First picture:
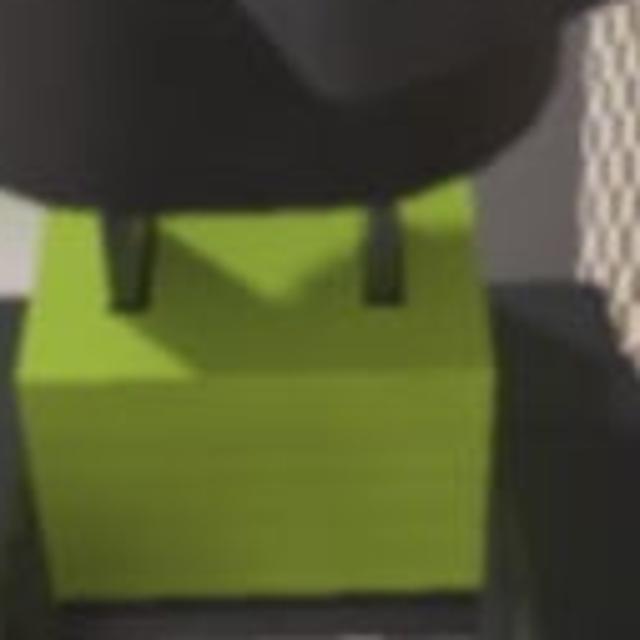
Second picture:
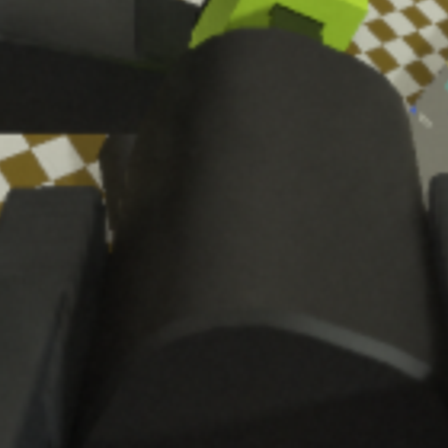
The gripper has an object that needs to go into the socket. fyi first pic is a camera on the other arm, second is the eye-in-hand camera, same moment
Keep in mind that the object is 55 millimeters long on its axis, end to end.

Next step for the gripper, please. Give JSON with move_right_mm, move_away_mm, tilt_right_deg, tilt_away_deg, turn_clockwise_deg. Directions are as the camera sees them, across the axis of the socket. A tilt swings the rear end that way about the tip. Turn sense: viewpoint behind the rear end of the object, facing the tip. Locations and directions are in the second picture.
{"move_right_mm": 0.1, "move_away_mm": 0.2, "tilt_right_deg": 0, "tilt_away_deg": 0, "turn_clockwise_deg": 0}
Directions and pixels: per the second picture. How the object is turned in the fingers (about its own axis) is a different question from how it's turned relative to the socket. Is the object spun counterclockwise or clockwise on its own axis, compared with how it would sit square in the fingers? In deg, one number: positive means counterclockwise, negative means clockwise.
-28
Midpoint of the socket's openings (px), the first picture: (257, 258)
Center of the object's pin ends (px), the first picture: (254, 258)
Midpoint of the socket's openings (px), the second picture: (273, 59)
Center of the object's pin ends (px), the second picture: (272, 59)
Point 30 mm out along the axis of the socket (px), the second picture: (270, 232)
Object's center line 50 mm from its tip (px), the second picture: (265, 411)
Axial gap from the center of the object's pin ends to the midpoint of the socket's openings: 0 mm
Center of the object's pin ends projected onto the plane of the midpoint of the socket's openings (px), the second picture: (272, 58)
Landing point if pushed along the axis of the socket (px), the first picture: (255, 261)
